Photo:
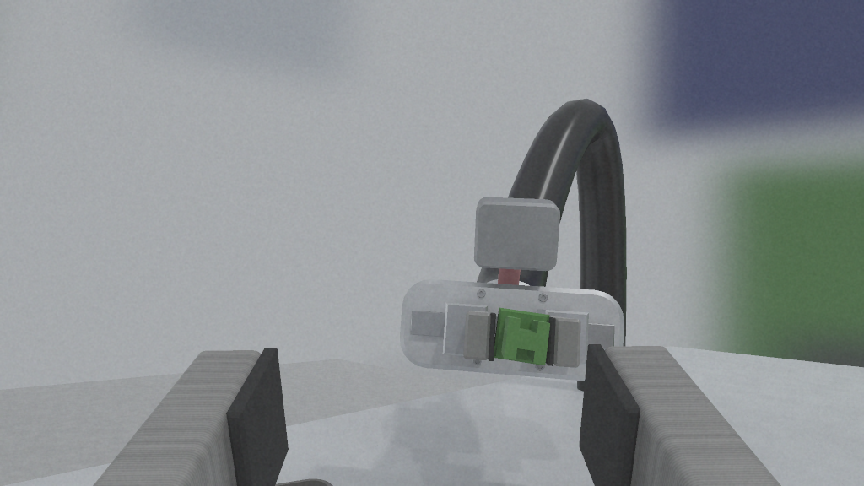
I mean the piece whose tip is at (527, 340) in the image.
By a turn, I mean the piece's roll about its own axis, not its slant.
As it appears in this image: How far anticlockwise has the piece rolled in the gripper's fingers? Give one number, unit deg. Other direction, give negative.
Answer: -4
